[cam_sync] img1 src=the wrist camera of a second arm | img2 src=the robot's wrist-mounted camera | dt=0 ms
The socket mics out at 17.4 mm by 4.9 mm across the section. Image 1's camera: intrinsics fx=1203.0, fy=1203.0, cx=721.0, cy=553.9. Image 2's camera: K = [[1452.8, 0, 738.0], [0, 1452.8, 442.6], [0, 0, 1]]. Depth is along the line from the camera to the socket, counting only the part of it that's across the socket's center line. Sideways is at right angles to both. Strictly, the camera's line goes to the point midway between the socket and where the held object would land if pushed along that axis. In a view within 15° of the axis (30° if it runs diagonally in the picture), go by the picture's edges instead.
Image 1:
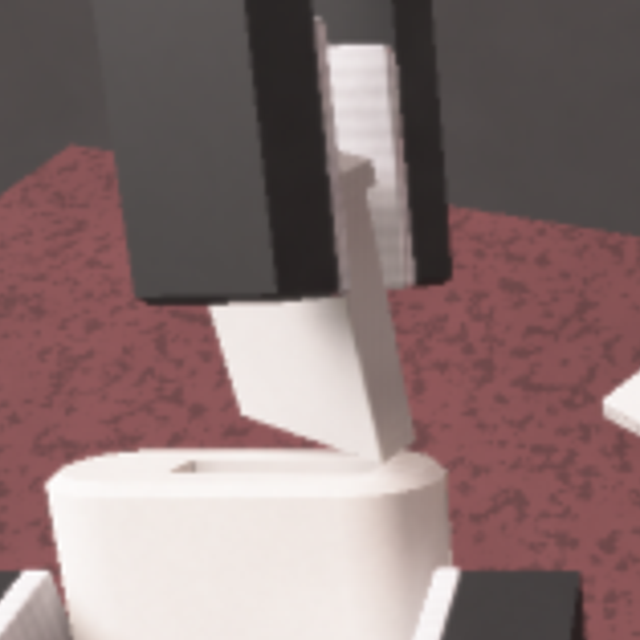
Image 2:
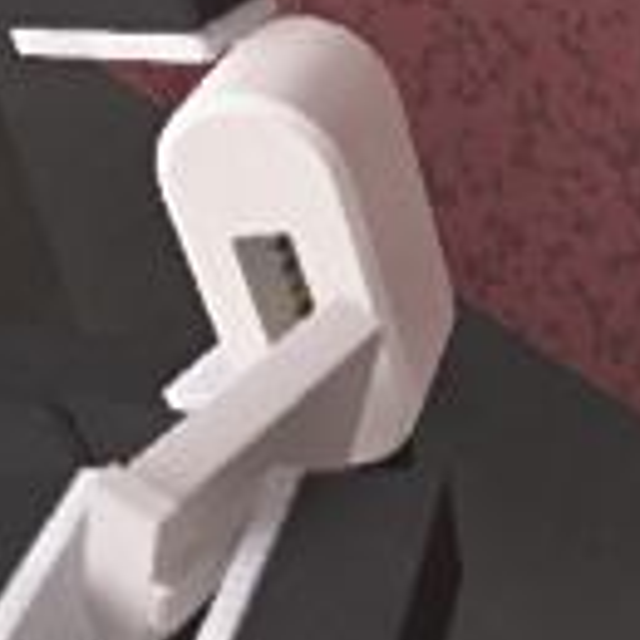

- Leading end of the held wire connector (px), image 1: (327, 428)
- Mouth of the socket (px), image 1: (278, 466)
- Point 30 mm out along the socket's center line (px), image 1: (237, 97)
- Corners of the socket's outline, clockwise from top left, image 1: (165, 473), (189, 460), (386, 460), (371, 472)
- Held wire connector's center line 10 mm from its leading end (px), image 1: (302, 328)
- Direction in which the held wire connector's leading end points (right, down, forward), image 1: [0.01, 0.78, 0.62]
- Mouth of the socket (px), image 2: (293, 331)
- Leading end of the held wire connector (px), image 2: (345, 380)
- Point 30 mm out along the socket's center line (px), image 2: (152, 589)
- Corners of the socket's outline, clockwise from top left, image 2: (228, 236), (290, 231), (353, 418), (296, 422)
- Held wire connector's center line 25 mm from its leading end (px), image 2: (118, 583)
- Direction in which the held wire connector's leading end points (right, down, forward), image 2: [0.41, -0.57, 0.71]
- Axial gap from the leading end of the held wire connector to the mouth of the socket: 2.5 mm
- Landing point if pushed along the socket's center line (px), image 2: (353, 362)
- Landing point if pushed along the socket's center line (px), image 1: (330, 456)
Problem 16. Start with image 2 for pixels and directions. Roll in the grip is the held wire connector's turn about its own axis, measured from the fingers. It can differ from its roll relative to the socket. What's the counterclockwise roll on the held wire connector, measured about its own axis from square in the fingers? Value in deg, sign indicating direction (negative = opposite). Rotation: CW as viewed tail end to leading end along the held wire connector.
-23
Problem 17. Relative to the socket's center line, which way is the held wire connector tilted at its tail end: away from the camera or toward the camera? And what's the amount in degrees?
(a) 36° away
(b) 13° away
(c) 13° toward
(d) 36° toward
b
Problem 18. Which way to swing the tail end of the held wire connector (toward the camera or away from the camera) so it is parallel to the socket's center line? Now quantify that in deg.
Toward, 13°
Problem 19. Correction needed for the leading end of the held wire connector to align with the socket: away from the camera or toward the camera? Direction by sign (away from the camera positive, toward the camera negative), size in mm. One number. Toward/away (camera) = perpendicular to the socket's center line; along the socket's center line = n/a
-0.2
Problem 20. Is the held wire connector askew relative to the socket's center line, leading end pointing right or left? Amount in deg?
Right, 17°
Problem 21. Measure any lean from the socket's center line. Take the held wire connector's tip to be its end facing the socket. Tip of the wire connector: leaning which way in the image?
Right
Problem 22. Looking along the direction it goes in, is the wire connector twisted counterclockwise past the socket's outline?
No.
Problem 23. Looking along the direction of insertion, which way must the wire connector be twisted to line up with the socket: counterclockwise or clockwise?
counterclockwise
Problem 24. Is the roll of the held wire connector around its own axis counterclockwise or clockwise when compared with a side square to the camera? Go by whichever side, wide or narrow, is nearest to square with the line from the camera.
Counterclockwise
